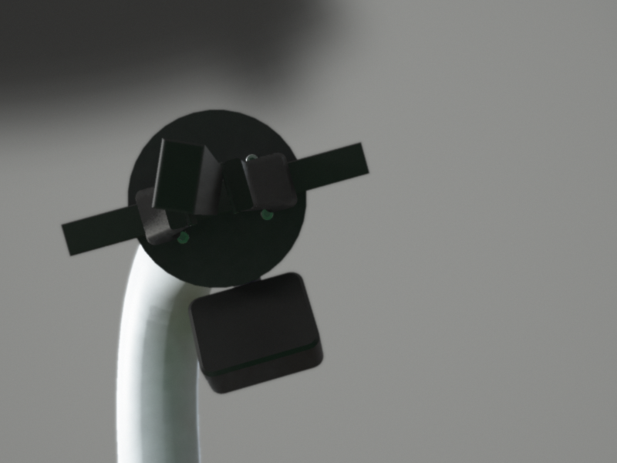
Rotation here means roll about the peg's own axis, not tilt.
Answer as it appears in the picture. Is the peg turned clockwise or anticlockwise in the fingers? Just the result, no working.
Clockwise
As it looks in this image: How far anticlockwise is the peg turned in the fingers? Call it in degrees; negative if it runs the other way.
-24.4
